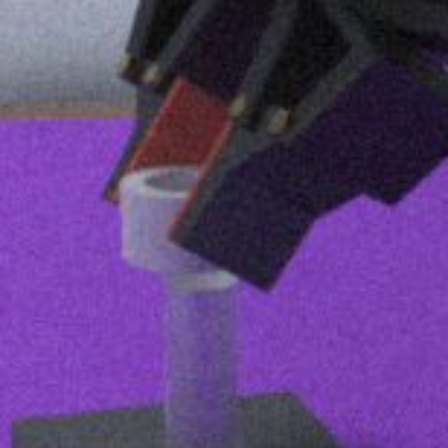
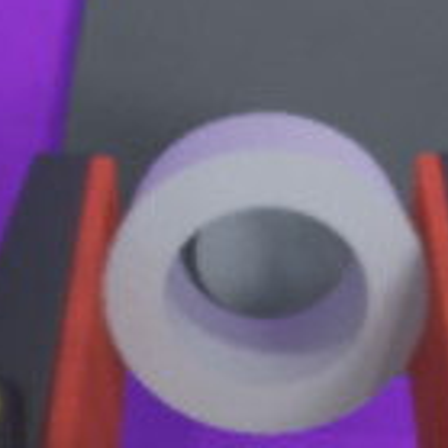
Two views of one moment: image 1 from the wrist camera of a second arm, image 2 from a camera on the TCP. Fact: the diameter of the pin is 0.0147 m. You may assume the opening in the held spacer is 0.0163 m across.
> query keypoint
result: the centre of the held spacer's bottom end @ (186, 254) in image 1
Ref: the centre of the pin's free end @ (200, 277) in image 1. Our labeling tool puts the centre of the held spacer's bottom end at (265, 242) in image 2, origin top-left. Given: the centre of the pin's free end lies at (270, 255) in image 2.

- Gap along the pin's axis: 6 mm
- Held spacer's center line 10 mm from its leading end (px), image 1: (185, 206)
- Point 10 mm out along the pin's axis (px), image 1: (200, 230)
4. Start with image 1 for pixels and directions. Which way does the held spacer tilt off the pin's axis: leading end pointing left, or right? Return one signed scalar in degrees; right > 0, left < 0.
0
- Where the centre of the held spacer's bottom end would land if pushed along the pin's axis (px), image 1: (186, 280)
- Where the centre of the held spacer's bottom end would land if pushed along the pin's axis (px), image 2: (265, 225)
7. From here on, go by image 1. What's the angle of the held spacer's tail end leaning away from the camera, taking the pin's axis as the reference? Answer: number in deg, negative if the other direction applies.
0
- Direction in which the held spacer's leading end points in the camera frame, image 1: [0.04, 0.97, 0.24]
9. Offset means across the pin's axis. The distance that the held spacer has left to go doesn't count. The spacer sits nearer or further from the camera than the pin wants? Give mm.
Nearer, 2 mm.
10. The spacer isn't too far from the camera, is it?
No, it isn't.
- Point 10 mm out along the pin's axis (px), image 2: (271, 289)
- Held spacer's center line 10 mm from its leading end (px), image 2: (266, 277)
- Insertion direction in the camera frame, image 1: [0.04, 0.97, 0.24]
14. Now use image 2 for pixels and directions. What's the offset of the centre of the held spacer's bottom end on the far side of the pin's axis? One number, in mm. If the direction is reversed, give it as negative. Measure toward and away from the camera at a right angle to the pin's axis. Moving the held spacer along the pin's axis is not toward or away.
-3
